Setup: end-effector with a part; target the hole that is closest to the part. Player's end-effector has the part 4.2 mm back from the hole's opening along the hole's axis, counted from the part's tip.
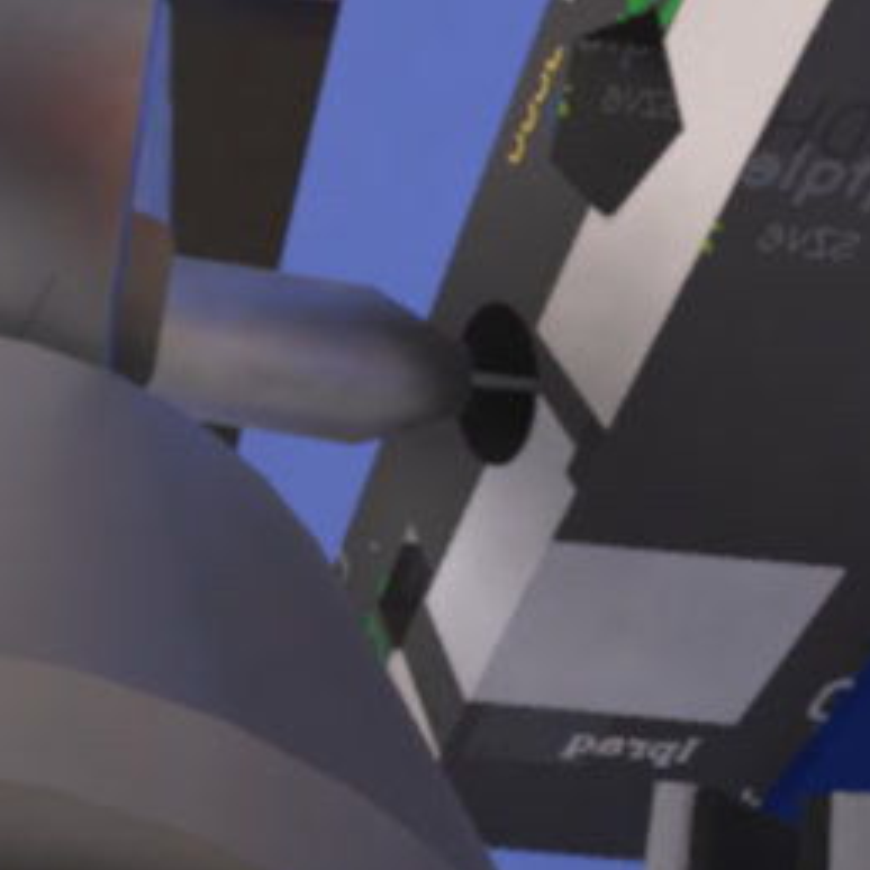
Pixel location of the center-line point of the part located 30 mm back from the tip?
(217, 341)
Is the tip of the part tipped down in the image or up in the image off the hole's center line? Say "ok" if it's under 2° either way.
Down
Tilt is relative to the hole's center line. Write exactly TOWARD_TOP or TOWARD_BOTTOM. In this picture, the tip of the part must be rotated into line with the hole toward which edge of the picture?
TOWARD_TOP
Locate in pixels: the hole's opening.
(493, 383)
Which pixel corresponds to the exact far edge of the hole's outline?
(454, 379)
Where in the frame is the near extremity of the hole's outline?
(539, 387)
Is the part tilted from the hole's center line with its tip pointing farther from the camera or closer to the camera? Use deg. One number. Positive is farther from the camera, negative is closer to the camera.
-7.2
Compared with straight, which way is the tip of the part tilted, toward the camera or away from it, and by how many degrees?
Toward the camera, 7.2°
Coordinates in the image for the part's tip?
(460, 380)
